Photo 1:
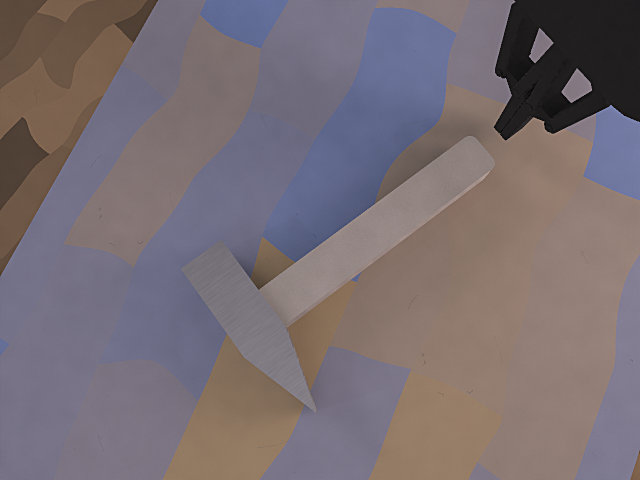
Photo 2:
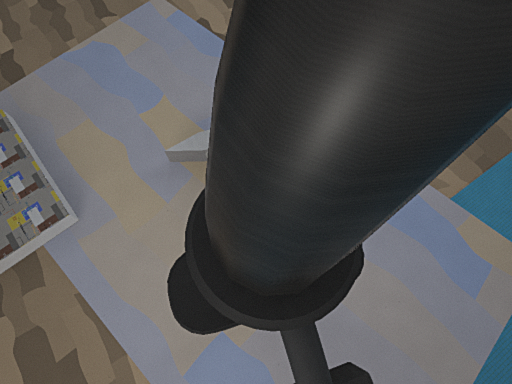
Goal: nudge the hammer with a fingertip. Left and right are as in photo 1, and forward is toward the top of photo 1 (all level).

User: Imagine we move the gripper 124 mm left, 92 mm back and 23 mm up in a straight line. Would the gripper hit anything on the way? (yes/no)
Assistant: yes
